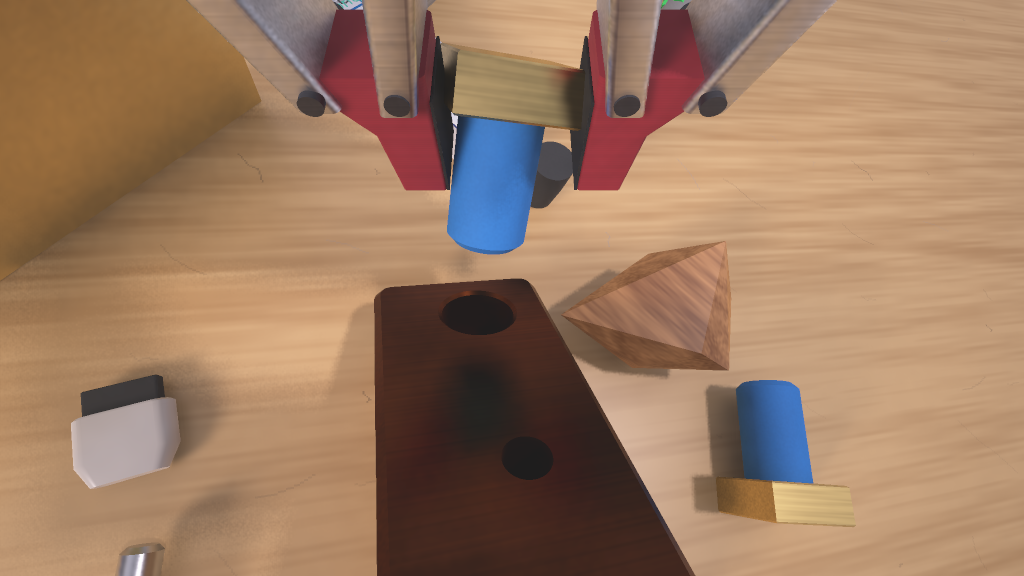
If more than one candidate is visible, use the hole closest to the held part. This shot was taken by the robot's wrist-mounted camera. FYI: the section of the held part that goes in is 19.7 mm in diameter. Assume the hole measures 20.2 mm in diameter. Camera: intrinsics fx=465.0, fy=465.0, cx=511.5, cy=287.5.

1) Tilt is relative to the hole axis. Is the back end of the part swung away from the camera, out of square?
Yes

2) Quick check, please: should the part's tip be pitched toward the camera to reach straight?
No

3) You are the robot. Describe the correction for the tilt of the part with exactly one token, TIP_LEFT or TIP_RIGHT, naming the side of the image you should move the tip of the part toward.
TIP_RIGHT

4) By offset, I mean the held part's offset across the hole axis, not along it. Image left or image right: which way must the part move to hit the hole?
Image left
